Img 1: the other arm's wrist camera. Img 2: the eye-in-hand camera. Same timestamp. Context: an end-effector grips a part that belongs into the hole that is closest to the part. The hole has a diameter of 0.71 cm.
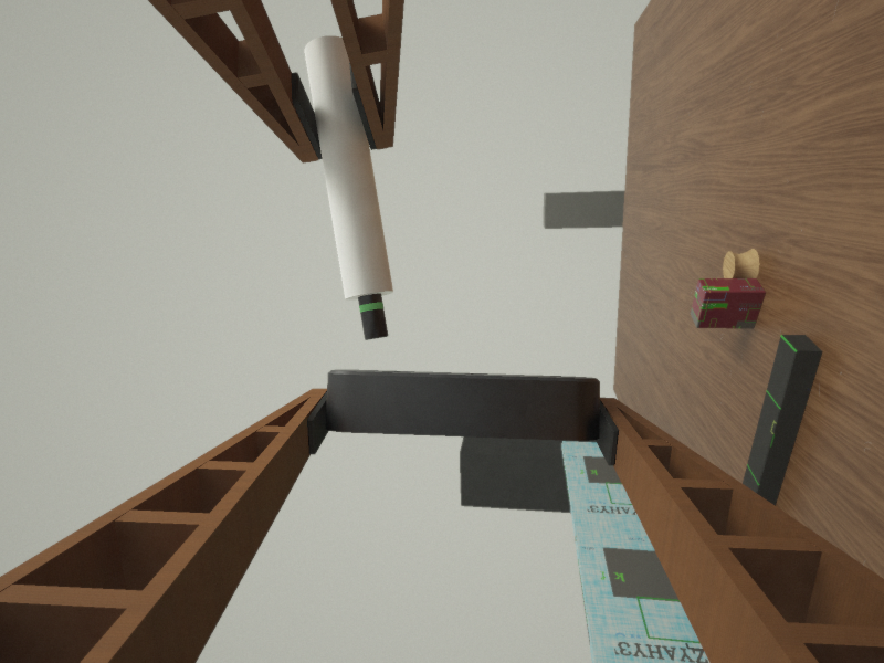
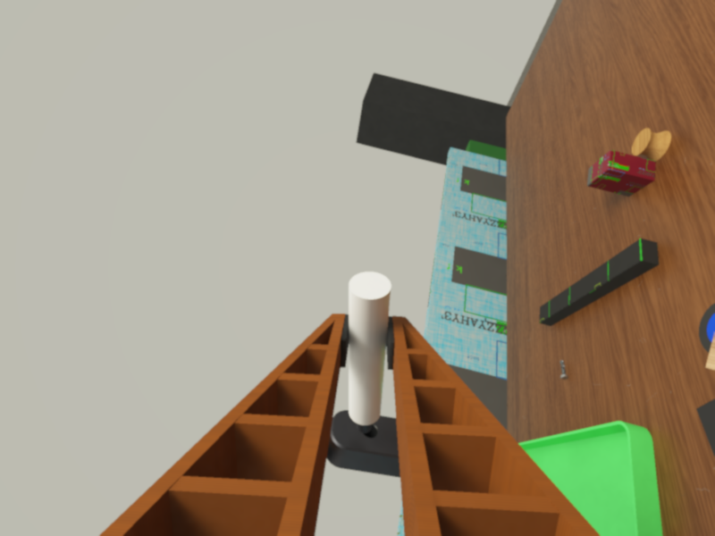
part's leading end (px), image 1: (376, 338)
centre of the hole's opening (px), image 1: (394, 371)
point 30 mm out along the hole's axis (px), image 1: (398, 266)
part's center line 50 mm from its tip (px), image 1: (347, 160)
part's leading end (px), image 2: (364, 426)
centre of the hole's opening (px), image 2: (370, 430)
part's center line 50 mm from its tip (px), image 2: (367, 350)
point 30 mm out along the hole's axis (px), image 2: (386, 389)
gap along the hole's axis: 9.1 mm
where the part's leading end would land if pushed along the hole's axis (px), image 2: (359, 438)
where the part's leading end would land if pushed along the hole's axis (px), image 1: (375, 371)
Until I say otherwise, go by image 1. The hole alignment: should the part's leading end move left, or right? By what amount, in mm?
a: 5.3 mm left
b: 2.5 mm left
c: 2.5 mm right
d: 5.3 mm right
d
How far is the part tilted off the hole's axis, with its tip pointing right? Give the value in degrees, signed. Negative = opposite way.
11
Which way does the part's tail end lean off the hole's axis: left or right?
left
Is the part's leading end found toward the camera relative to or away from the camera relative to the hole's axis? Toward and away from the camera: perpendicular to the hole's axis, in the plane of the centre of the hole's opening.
toward
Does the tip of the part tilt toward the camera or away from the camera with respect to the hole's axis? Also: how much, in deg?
away, 1°
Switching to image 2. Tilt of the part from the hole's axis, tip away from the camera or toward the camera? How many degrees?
away, 6°
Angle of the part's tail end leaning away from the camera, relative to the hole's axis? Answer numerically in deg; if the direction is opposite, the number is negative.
-6
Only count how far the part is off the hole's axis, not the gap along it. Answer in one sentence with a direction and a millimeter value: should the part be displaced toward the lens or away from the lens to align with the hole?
It should be displaced 6.0 mm away from the lens.
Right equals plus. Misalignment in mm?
-3.0 mm
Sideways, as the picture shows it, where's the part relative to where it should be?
Too far left
